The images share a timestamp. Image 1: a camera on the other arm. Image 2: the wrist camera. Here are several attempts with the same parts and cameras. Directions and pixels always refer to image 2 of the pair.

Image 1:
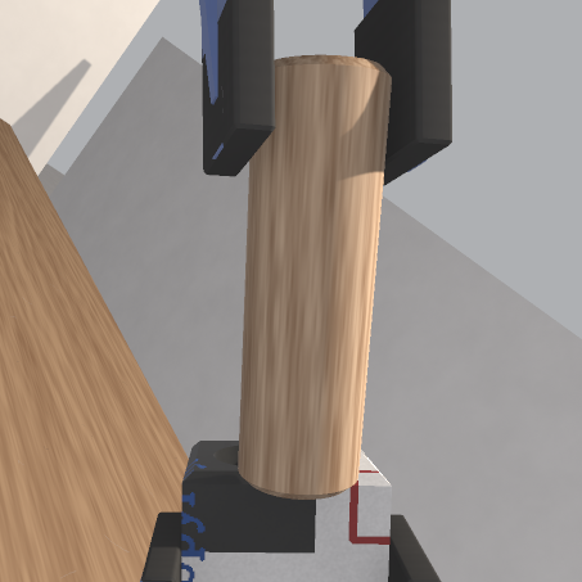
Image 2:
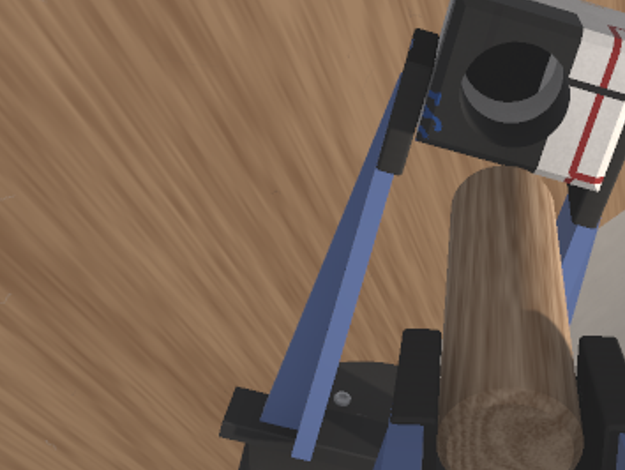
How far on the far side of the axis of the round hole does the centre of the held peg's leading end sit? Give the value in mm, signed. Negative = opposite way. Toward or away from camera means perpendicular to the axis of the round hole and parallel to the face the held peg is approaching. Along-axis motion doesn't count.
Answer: 23.5
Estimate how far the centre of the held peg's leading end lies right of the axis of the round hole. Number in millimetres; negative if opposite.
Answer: -4.9
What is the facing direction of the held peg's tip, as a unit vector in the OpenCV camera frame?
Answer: [0.02, -0.46, 0.89]
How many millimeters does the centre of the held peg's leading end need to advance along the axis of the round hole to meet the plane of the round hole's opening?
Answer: 1.3 mm

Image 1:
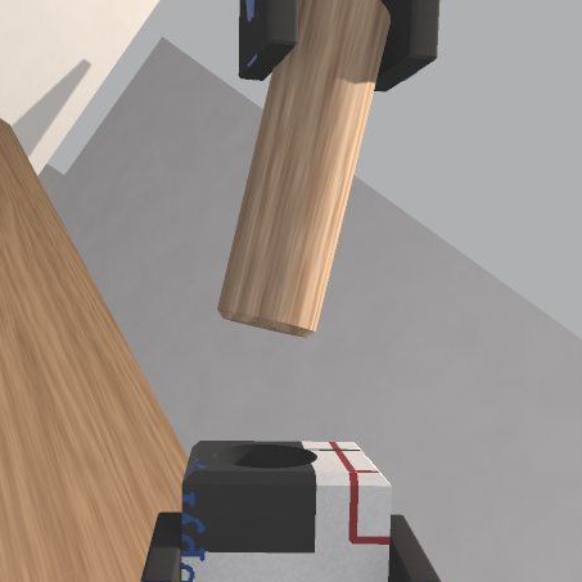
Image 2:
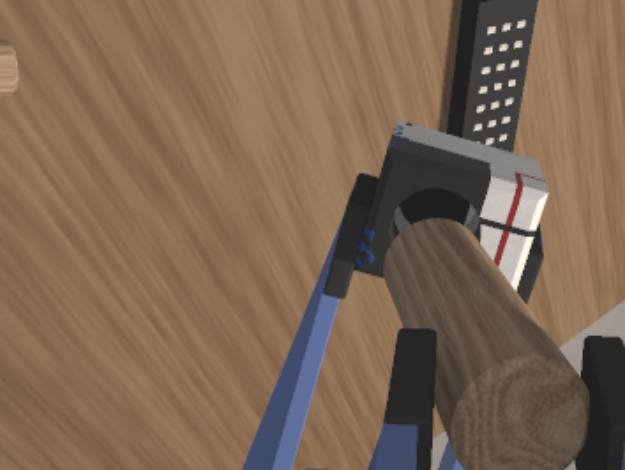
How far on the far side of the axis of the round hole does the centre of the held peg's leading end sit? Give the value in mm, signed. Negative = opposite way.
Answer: -2.1
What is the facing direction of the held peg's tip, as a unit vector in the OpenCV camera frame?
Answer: [-0.23, -0.23, 0.94]
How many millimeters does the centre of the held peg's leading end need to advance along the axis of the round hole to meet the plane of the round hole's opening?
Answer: 27.2 mm

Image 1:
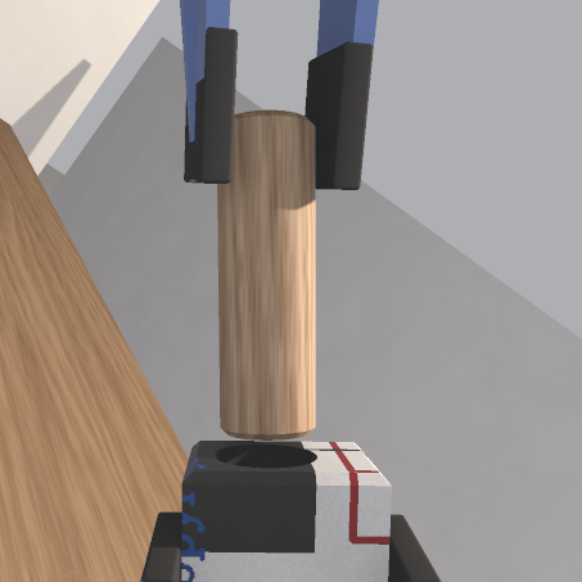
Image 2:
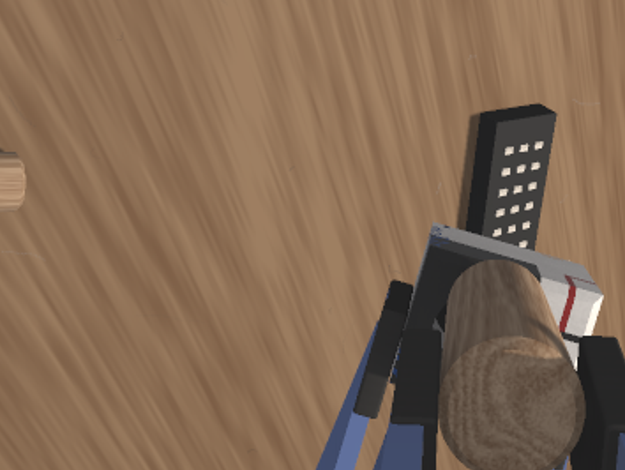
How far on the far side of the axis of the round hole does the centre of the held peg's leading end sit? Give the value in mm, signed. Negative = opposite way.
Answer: -7.5
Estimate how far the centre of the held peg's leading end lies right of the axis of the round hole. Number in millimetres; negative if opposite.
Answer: 4.3
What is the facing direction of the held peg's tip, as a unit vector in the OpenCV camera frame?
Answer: [0.00, -0.05, 1.00]
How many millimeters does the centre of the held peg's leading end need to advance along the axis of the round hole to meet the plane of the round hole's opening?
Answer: 3.2 mm

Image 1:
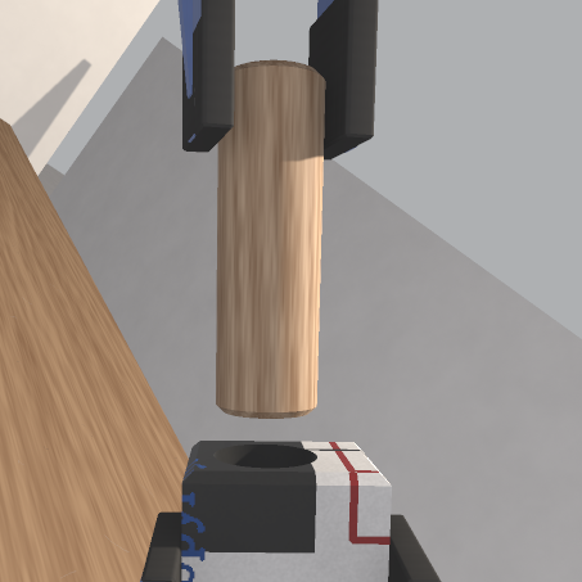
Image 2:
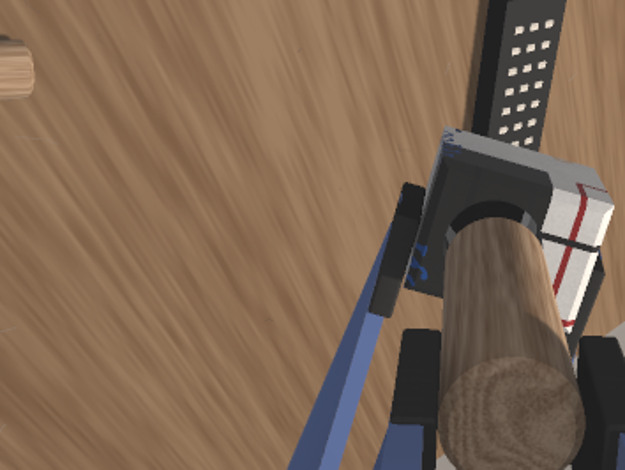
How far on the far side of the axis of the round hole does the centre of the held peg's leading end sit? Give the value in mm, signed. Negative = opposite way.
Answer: 0.0
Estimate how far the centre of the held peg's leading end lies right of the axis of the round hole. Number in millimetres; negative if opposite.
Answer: 0.0
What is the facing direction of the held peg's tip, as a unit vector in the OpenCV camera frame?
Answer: [-0.01, -0.24, 0.97]
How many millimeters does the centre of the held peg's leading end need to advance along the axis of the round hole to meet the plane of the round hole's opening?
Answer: 9.6 mm

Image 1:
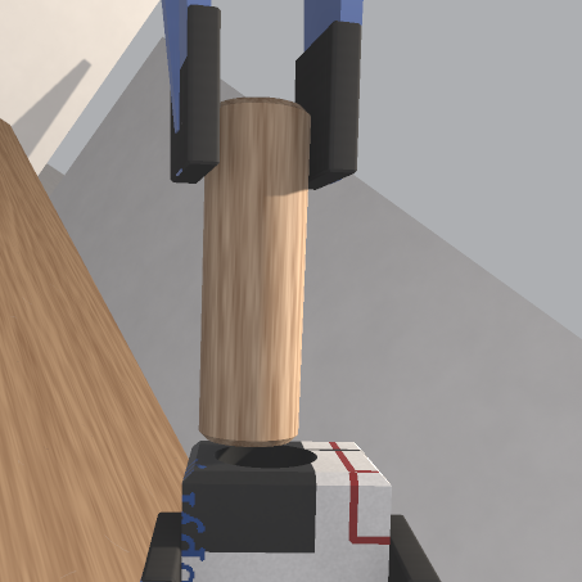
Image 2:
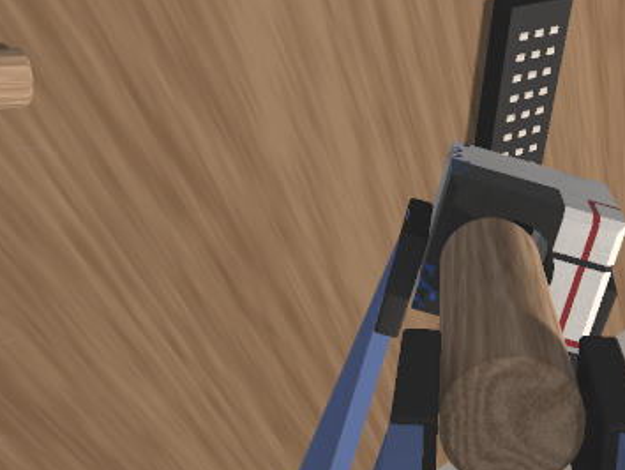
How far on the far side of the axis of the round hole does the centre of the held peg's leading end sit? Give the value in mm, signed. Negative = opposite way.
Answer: -2.7
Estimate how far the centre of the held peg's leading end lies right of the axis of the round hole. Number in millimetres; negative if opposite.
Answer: -2.9
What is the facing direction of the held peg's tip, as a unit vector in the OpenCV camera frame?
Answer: [-0.03, -0.23, 0.97]
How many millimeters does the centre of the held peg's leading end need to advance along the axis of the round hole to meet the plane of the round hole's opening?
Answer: 3.5 mm

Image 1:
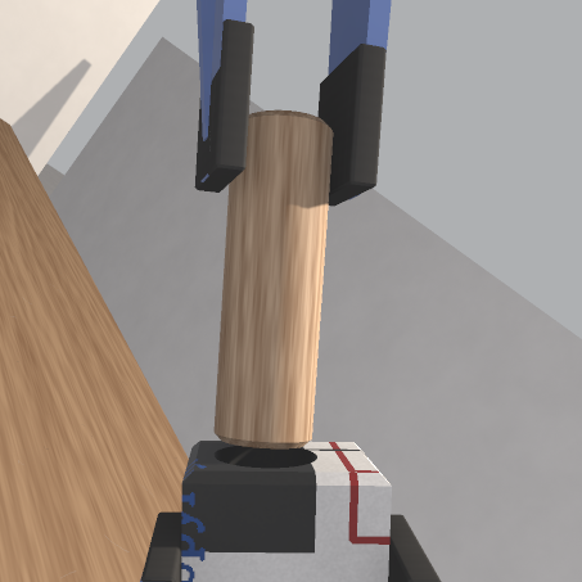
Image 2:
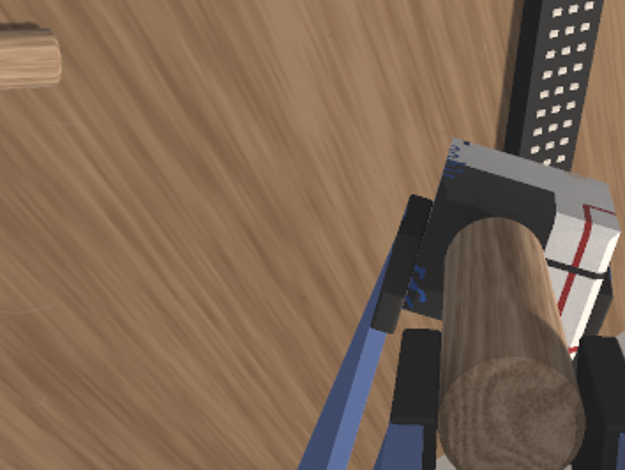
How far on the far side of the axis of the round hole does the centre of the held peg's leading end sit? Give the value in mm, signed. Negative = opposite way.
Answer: -3.2
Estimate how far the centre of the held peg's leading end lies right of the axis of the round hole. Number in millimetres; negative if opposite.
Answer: 0.2
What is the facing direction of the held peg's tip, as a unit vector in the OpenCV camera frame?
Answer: [-0.01, -0.24, 0.97]
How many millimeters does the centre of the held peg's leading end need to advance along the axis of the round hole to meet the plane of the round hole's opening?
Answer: 2.3 mm
